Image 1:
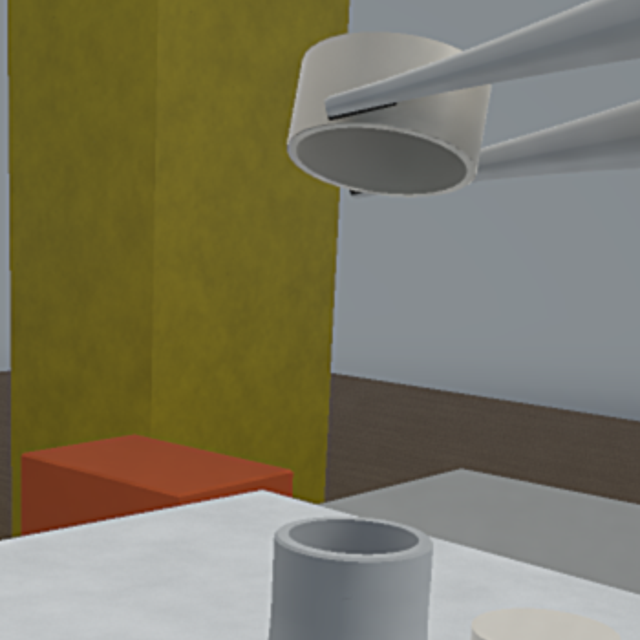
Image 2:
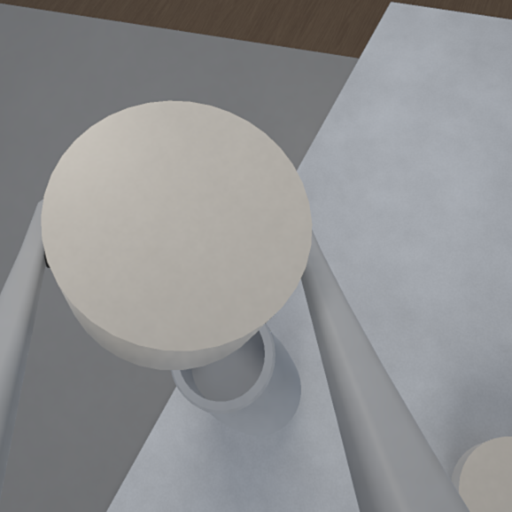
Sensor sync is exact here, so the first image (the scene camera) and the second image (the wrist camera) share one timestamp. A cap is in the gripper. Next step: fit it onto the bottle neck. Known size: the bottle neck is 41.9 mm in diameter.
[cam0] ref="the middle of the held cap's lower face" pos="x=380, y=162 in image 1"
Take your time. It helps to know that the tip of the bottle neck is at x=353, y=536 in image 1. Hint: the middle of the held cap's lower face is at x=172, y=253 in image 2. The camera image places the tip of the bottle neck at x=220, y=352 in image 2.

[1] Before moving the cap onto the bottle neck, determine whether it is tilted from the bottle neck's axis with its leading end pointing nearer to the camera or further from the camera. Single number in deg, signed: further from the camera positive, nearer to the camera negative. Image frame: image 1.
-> -21
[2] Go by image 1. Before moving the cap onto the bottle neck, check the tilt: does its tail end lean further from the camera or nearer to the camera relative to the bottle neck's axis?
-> further
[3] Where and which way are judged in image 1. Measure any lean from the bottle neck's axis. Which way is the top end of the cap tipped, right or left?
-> It's tipped right.
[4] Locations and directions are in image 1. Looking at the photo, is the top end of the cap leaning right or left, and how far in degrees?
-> Right, 6°
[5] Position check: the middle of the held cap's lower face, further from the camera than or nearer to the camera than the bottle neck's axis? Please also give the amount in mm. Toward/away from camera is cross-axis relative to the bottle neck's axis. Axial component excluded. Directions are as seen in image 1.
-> 12.2 mm further
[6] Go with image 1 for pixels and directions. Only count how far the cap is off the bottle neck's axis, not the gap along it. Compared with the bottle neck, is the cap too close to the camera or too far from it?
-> Too far
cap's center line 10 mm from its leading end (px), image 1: x=387, y=125
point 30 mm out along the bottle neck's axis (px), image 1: x=359, y=424
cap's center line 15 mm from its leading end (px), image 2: x=176, y=226
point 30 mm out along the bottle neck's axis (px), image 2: x=199, y=333
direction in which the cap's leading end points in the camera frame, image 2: [-0.08, 0.49, 0.87]
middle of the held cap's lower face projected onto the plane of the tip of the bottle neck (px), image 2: x=251, y=349
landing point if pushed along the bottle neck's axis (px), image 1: x=359, y=524
